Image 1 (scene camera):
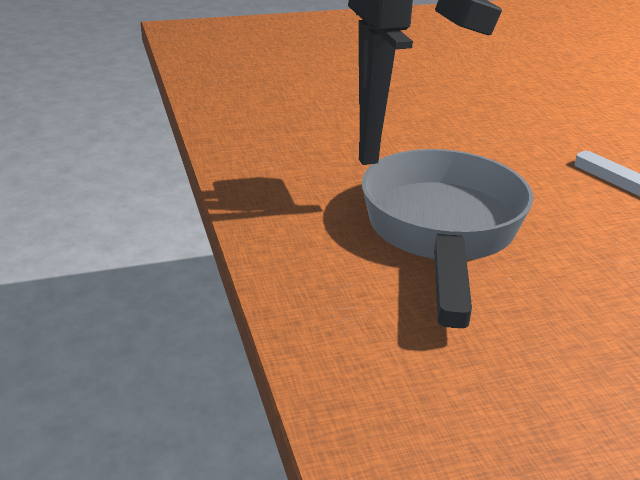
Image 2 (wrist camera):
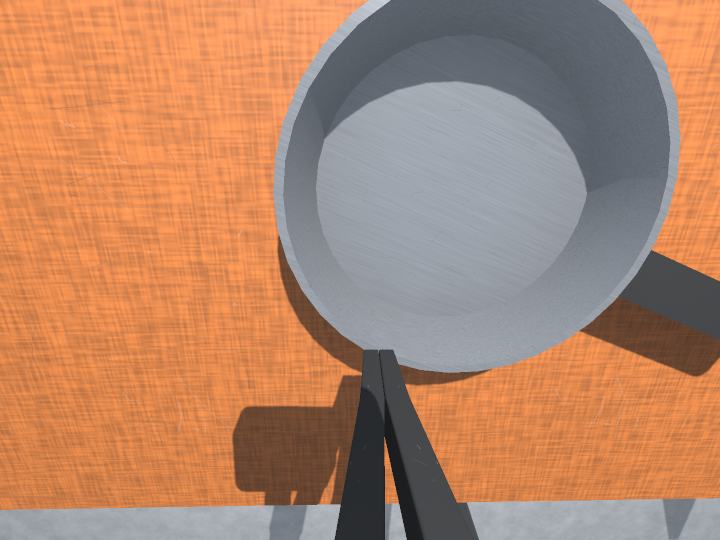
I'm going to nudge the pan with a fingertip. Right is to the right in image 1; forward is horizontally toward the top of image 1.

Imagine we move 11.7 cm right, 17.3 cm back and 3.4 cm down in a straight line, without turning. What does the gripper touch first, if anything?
The pan
